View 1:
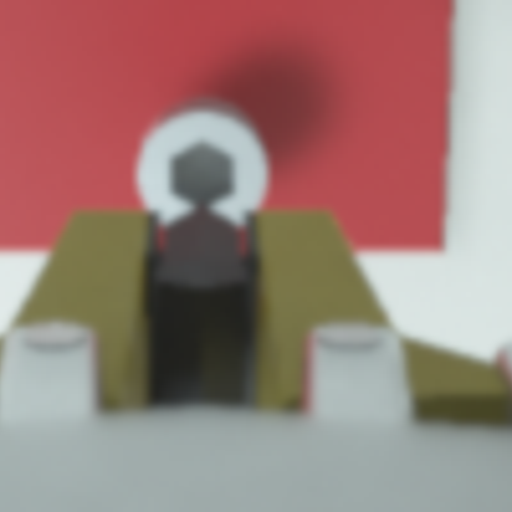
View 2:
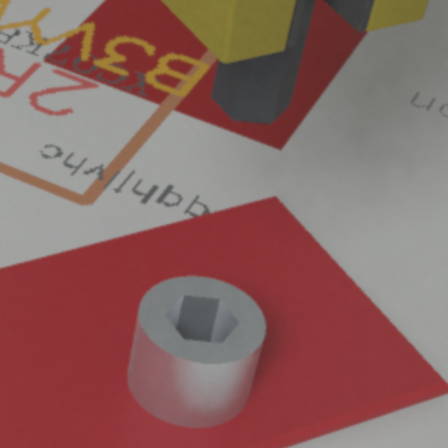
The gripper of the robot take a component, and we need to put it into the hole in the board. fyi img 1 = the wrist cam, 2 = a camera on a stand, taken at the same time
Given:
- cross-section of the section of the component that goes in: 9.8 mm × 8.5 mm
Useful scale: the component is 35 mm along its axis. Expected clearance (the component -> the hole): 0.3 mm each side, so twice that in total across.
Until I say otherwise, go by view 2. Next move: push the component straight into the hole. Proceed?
Yes. It's lined up and straight, so slide it straight in.
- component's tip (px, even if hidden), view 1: (201, 242)
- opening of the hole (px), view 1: (202, 175)
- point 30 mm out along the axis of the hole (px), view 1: (202, 228)
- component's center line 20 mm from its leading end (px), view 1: (201, 291)
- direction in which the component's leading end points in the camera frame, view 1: [-0.01, -0.29, 0.96]
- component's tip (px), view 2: (249, 105)
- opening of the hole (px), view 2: (202, 318)
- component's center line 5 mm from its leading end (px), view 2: (257, 71)
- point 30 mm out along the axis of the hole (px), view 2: (240, 147)
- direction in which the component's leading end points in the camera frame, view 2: [-0.07, 0.72, 0.69]
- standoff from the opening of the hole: 36.4 mm
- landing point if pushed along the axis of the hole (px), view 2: (201, 318)
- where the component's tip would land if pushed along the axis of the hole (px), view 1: (202, 175)
